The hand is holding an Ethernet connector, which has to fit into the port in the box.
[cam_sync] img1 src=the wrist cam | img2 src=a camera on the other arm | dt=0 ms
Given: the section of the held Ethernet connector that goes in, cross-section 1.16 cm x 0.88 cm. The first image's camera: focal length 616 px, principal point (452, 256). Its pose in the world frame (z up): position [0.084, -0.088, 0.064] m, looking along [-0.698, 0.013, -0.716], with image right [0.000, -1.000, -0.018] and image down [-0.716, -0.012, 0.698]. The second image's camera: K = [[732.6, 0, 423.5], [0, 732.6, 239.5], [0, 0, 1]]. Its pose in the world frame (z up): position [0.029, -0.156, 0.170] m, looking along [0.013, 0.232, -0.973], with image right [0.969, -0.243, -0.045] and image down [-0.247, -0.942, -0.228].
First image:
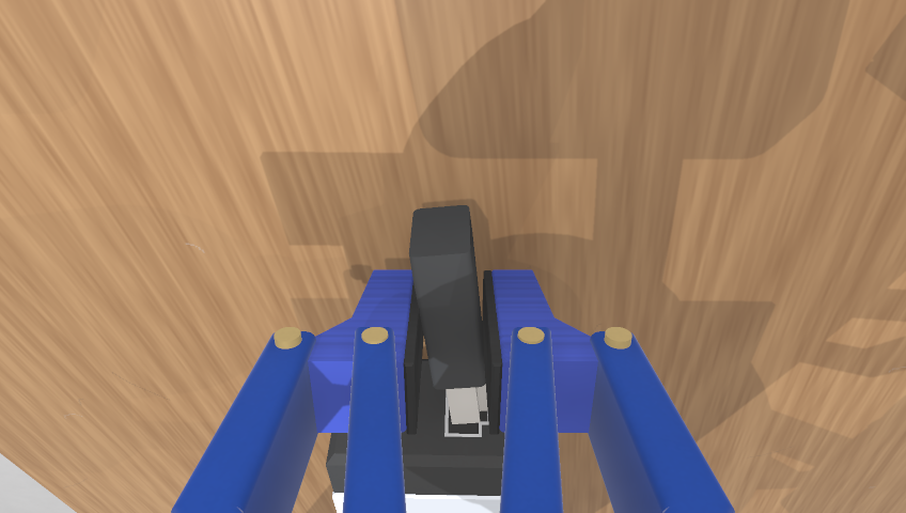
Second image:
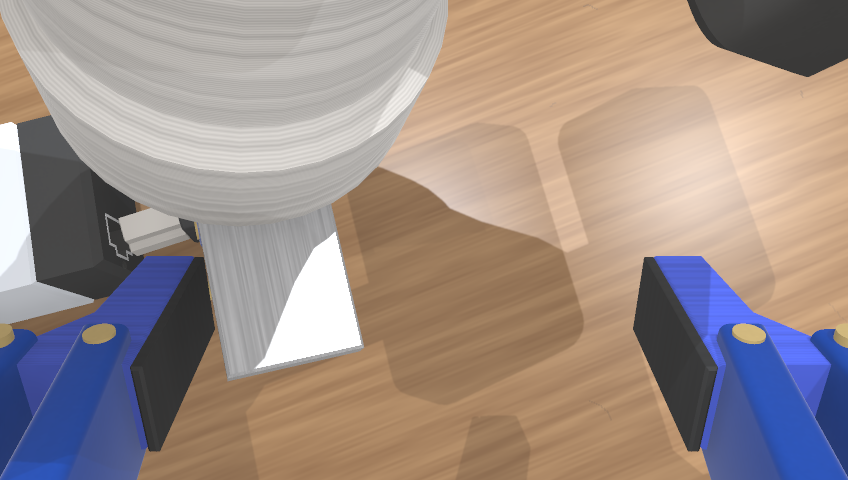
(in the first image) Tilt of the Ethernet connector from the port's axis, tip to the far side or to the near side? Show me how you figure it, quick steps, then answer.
Tip at (465, 404)
50 mm back along its center line: (441, 238)
If it were straight, that would be at (469, 256)
The difference has a component of 20.3 px to the far side
At about 3.63 px/mm, that's 20.3 / 3.63 = 5.6 mm
Its rear end leans asin(5.6 / 50) = 6° that way, so its tip points to the near side
So: near side

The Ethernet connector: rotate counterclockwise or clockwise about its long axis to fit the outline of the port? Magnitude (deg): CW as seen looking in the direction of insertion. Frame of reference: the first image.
clockwise, 1 degree

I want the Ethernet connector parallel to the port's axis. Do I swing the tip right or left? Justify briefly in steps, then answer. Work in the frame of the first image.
Tip at (465, 404)
50 mm back along its center line: (441, 238)
If it were straight, that would be at (469, 256)
The difference has a component of 29.2 px left
At about 5.28 px/mm, that's 29.2 / 5.28 = 5.5 mm
Its rear end leans asin(5.5 / 50) = 6° that way, so its tip points right
So: left

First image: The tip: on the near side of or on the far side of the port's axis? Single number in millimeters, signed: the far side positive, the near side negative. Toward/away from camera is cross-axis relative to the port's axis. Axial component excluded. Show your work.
The first image: tip at (465, 404), port at (463, 411)
The second image: tip at (128, 235), port at (119, 235)
Let g be the gap along the axis, d the offset away from the first image's camera, and s the offset to the right in the first image
s ≈ 0.6 mm
In the first image it looks 1.6 mm out along the axis: 0.53 g + 0.85 d = 1.6
In the second image it looks 2.1 mm out along the axis: 0.93 g + 0.34 d - 0.13 s = 2.1
Solving: g = 2.1 mm, d = 0.5 mm
So: 0.5
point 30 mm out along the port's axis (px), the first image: (465, 333)
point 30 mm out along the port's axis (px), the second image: (227, 207)
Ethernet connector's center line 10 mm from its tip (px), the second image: (164, 223)
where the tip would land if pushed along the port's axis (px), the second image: (120, 237)
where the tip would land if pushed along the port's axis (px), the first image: (465, 409)
